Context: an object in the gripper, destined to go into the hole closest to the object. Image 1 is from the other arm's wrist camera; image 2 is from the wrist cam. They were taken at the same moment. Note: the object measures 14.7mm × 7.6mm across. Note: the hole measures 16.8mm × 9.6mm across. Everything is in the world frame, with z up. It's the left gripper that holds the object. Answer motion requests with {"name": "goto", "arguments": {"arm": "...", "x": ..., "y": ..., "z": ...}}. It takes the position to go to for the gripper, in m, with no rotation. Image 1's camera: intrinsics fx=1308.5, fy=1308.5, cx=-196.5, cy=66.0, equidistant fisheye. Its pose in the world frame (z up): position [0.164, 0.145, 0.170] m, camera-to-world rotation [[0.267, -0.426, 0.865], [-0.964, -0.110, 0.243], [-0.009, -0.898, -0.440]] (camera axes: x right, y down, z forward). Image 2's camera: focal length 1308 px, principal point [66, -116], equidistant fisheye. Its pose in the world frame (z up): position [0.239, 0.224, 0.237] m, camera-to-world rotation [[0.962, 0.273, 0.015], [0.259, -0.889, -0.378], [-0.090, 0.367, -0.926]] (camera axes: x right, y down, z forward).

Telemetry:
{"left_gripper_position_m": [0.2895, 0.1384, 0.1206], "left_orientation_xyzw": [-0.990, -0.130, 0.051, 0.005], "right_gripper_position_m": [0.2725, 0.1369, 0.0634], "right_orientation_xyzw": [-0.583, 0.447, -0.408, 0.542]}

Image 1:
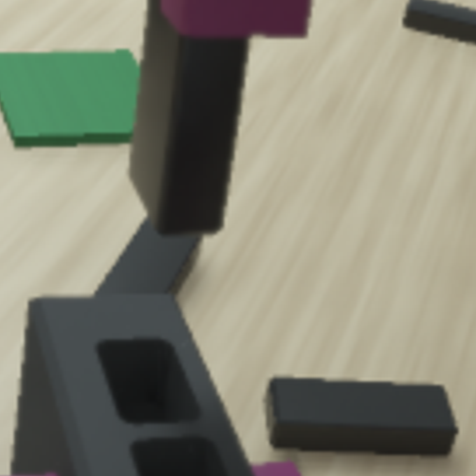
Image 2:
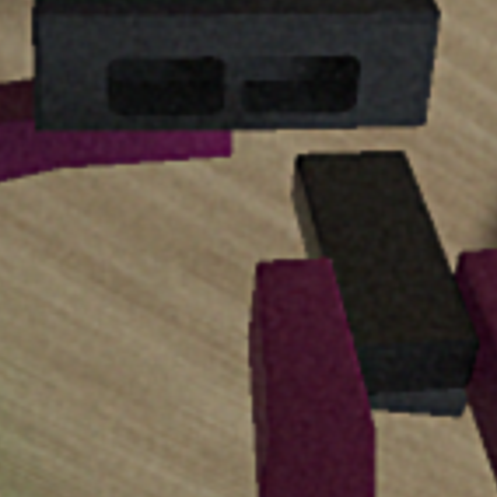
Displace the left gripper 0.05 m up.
{"name": "goto", "arguments": {"arm": "left", "x": 0.2895, "y": 0.1384, "z": 0.1706}}
